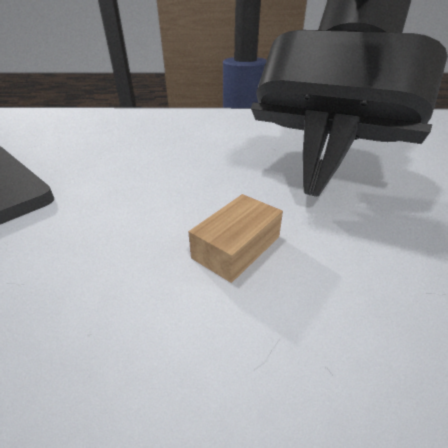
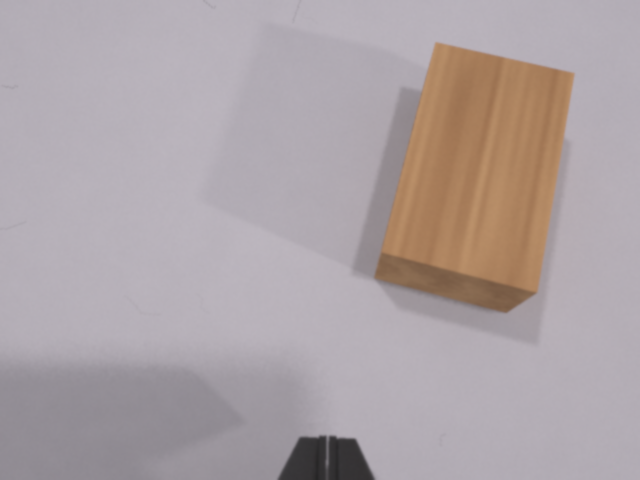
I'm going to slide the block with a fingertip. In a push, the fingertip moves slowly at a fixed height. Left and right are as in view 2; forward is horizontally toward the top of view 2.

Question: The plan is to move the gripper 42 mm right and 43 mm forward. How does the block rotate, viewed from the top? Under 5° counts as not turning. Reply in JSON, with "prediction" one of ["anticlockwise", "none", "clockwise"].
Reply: {"prediction": "anticlockwise"}

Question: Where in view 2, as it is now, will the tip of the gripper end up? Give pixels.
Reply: [533, 224]

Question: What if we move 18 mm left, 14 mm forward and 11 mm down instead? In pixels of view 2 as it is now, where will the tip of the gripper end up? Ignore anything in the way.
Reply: [242, 376]

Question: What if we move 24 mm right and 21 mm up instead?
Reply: [487, 455]

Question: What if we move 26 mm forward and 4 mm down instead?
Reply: [327, 314]
